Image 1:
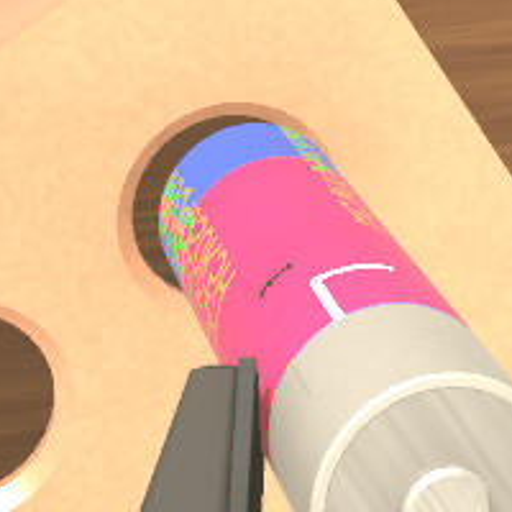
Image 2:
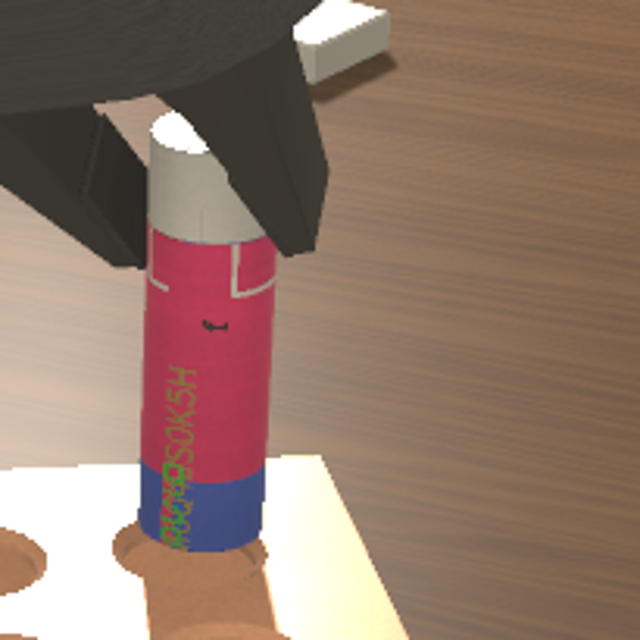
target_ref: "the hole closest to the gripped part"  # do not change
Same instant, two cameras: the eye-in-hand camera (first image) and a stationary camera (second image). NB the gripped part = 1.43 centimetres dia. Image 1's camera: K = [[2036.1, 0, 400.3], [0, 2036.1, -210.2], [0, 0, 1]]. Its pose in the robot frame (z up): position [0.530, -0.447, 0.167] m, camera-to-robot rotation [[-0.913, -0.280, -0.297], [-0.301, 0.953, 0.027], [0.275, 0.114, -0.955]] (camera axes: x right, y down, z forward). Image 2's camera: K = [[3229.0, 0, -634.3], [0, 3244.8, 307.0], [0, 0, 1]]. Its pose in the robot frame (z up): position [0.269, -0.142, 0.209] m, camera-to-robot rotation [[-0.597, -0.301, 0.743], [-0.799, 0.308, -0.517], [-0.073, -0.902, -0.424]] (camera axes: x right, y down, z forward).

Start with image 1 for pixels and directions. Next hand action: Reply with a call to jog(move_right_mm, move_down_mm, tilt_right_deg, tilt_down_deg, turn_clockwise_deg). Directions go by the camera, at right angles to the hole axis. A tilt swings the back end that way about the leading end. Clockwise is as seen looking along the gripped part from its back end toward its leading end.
jog(-0.8, 1.1, 0, 0, 0)
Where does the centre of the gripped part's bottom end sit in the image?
[250, 212]
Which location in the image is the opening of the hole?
[231, 214]
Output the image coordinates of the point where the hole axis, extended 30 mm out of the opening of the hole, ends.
[323, 360]
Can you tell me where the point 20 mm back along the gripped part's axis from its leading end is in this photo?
[310, 304]
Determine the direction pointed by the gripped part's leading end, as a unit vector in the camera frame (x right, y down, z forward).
[-0.28, -0.11, 0.95]
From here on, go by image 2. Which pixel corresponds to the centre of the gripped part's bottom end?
[200, 524]
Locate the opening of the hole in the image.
[188, 550]
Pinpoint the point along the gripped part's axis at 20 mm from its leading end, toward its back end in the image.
[206, 371]
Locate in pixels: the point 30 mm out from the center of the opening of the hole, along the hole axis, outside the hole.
[198, 319]
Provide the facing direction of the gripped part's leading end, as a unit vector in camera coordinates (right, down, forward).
[0.07, 0.90, 0.42]
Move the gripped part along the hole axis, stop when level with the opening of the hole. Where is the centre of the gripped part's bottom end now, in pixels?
[199, 547]
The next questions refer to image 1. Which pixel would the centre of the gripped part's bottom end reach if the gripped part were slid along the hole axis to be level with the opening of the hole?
[242, 199]
